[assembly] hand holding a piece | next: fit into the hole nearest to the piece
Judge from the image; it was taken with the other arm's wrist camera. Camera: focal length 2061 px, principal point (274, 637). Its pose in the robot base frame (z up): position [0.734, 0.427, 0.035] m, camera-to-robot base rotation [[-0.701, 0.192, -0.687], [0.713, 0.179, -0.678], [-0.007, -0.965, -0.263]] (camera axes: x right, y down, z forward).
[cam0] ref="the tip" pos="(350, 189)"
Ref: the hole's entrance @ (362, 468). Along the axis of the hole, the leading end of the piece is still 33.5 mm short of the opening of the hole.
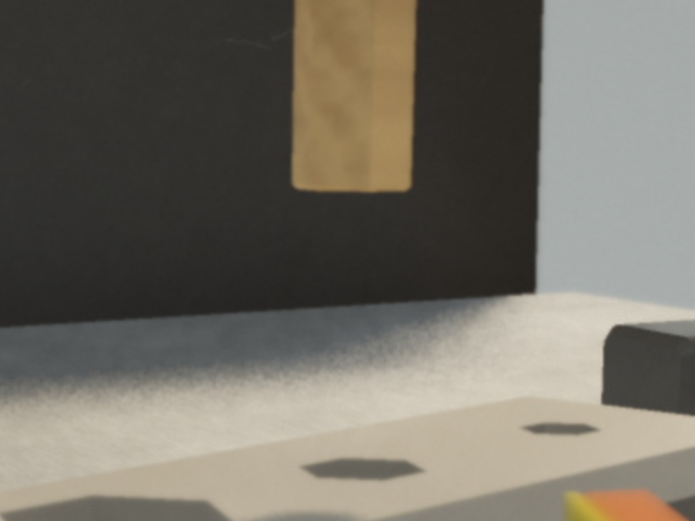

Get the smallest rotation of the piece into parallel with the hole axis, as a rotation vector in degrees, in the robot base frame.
[0, 2, 0]
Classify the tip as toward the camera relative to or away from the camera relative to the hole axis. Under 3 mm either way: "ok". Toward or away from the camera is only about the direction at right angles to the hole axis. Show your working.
Tip at (350, 189), hole at (362, 468)
Gap along the axis ≈ 33.5 mm
Pushed straight in, it lands at (350, 476)
Its miss has a component of 7.8 px toward the camera
Scale that way ≈ 1.54 px/mm
Offset = 7.8 / 1.54 = 5.1 mm
So: Toward
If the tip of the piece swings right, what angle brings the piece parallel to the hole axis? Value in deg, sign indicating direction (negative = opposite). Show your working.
Tip at (350, 189)
10 mm back along its center line: (352, 99)
If it were straight, that would be at (351, 99)
The difference has a component of 1.7 px right
At about 8.82 px/mm, that's 1.7 / 8.82 = 0.2 mm
Its top leans asin(0.2 / 10) = 1° that way, so its tip points left
So: 1
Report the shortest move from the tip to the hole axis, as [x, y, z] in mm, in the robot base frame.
[-4.7, -2.3, 0.0]
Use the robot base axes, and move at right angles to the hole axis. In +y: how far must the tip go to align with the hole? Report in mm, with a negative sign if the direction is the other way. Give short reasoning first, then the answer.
Move right ≈ 1.4 mm, along [-0.67, 0.74, 0.00]
Move away from the camera ≈ 5.0 mm, along [-0.74, -0.67, 0.00]
y: 1.4 × 0.74 + 5.0 × -0.67 = -2.3 mm
So: -2.3
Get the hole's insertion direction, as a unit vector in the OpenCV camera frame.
[0.01, 0.96, 0.26]
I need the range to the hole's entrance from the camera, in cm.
25.1 cm
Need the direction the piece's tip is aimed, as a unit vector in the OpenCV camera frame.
[-0.01, 0.97, 0.24]
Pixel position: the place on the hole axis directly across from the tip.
(363, 186)
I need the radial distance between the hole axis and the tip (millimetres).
5.2
